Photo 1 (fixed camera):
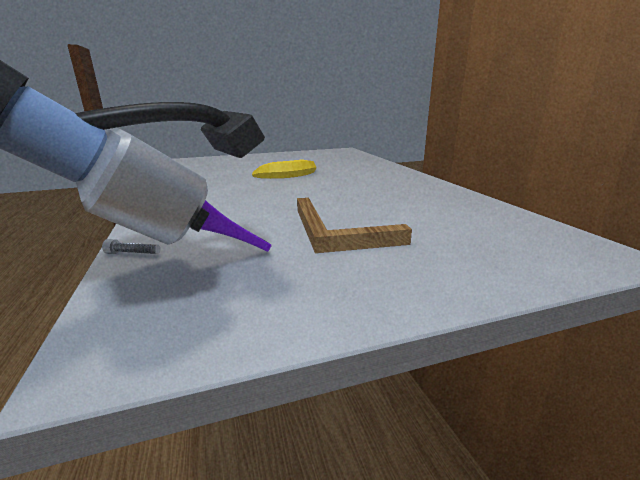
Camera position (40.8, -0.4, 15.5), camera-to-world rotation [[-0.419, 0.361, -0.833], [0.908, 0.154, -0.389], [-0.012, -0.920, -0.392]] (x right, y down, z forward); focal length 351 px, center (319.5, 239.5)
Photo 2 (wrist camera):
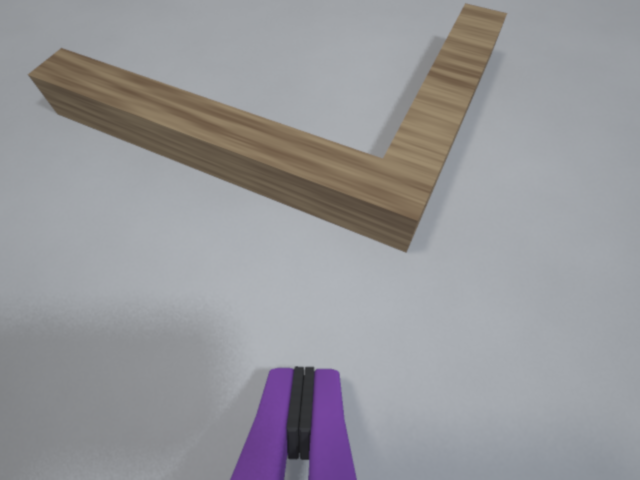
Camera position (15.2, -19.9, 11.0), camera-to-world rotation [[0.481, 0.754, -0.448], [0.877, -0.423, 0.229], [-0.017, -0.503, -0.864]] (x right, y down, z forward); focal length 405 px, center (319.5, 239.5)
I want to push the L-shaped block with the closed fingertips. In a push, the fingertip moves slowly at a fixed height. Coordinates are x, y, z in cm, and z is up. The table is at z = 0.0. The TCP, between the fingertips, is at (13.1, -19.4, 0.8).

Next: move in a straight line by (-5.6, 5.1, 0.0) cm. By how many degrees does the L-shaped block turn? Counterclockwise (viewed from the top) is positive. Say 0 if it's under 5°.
16

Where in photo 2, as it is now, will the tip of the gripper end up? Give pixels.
(362, 149)

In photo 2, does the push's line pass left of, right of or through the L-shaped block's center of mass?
Right of it
